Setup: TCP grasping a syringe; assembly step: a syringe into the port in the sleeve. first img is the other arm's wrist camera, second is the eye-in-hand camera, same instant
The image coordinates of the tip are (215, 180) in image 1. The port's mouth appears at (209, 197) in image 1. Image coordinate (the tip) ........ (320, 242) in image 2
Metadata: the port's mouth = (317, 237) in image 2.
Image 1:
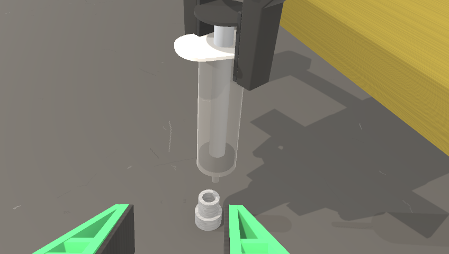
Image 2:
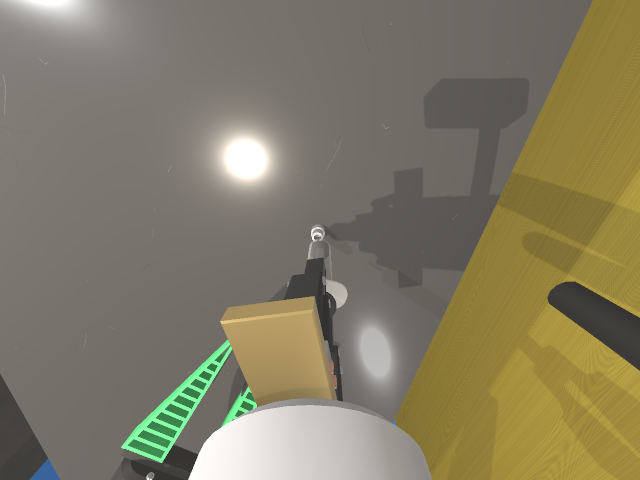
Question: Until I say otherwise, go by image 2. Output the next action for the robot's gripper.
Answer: Move the syringe 3.6 mm to the left. Then slide it straight in.
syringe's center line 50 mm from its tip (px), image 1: (219, 110)
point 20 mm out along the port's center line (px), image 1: (209, 173)
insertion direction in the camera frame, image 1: [-0.05, 0.79, 0.61]
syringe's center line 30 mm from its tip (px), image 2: (319, 255)
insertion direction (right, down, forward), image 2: [0.01, -0.38, 0.92]
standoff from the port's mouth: 12.8 mm
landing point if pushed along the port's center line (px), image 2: (320, 238)
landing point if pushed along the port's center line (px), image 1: (214, 195)
